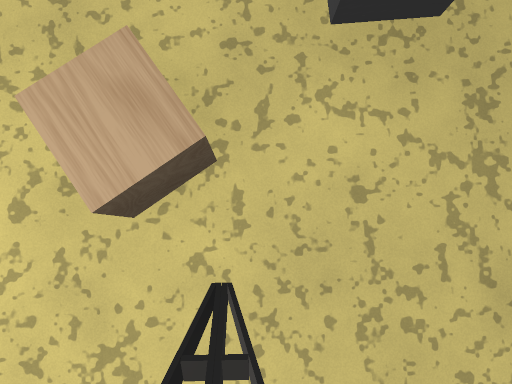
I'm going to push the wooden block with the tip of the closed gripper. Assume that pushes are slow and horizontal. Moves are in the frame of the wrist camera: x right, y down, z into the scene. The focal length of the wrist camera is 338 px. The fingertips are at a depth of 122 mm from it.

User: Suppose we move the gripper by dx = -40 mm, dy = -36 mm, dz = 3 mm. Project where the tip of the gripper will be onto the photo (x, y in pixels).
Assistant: (114, 190)

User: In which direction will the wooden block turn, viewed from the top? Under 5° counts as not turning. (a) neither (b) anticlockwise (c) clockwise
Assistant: c
